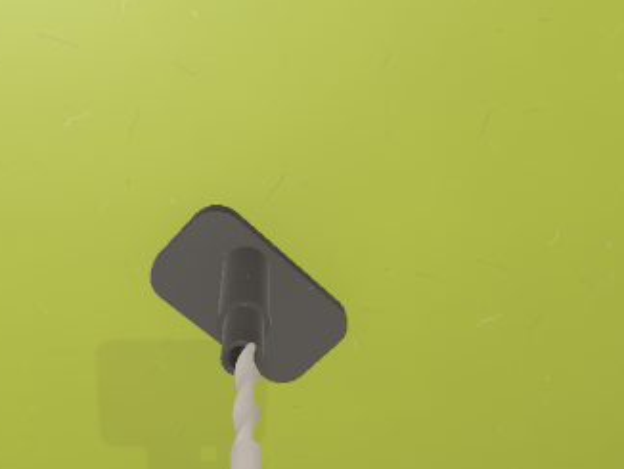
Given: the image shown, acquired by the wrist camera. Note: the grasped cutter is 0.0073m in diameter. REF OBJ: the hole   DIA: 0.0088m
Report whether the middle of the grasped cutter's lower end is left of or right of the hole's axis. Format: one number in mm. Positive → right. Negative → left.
2

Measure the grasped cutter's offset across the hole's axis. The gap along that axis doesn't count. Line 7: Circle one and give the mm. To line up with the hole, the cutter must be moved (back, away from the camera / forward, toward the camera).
Back, away from the camera, 5 mm

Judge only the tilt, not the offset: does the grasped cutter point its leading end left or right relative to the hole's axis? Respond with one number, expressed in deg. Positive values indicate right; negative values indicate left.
-1

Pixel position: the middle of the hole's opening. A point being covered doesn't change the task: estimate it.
(242, 359)

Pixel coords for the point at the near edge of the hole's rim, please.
(242, 346)

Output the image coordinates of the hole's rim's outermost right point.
(256, 360)

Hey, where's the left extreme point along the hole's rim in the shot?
(227, 358)

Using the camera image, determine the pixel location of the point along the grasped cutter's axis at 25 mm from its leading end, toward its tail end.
(247, 402)

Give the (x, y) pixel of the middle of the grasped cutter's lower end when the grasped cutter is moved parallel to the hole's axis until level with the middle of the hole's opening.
(248, 344)

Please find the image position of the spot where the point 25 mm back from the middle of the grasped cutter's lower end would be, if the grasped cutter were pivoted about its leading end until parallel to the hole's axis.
(246, 402)

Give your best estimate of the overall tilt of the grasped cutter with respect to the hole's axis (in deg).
1
